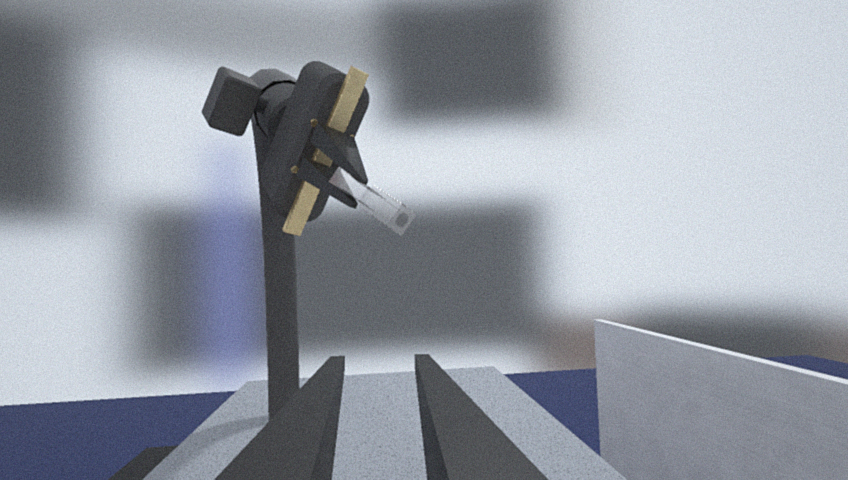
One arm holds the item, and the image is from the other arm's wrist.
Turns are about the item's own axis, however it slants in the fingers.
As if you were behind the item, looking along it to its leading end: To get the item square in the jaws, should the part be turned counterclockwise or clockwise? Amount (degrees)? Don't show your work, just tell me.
16° clockwise
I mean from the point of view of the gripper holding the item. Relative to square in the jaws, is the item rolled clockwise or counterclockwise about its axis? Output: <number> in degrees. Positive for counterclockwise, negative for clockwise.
16
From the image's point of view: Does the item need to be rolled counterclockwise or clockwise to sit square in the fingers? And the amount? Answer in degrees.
16° counterclockwise
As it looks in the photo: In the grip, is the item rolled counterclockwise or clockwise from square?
Clockwise
